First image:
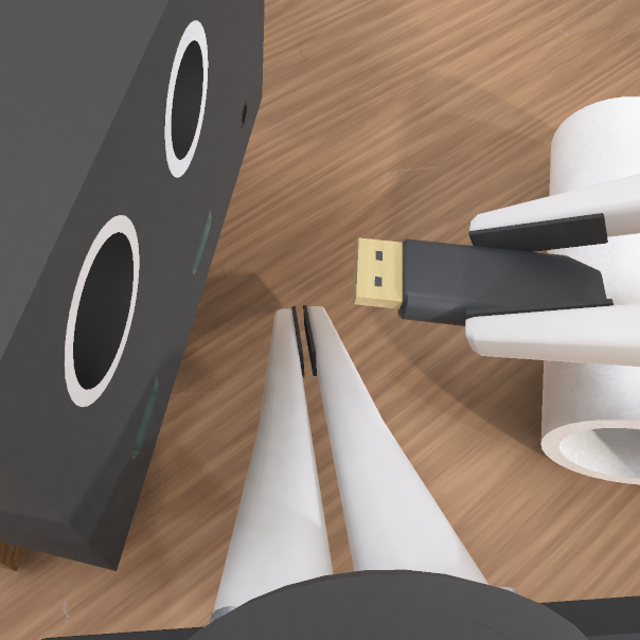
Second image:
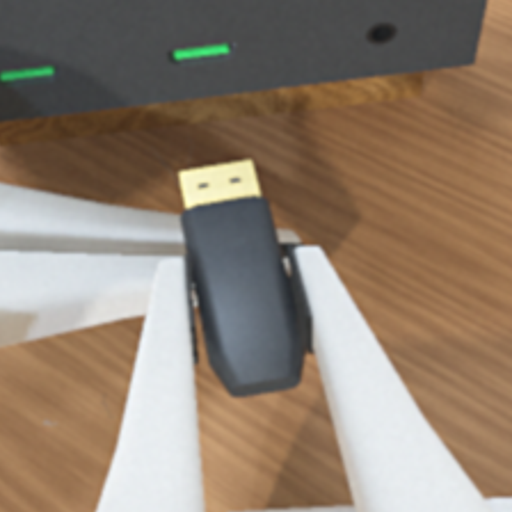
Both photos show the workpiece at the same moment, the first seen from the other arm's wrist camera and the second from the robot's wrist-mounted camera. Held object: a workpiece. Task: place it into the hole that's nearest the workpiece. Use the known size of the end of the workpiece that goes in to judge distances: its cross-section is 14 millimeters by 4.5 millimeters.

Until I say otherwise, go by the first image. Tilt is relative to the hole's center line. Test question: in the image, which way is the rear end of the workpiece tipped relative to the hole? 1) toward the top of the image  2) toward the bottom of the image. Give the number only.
1
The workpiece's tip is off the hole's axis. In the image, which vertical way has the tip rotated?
Down
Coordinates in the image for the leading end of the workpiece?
(354, 272)
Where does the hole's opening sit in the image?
(202, 244)
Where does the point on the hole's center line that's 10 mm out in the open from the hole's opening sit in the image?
(250, 253)
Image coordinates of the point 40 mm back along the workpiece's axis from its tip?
(565, 295)
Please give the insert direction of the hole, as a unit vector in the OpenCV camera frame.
[-0.97, -0.19, 0.13]
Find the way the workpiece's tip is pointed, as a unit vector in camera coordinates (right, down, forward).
[-0.99, -0.11, 0.08]
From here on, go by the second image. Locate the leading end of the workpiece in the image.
(215, 172)
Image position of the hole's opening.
(201, 55)
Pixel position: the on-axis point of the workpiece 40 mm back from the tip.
(257, 355)
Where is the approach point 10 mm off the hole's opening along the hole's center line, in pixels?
(206, 91)
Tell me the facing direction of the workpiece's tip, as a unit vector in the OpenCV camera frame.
[-0.14, -0.81, 0.57]
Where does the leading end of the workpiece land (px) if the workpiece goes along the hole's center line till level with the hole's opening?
(202, 56)
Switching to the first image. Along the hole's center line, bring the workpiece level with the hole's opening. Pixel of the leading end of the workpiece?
(202, 244)
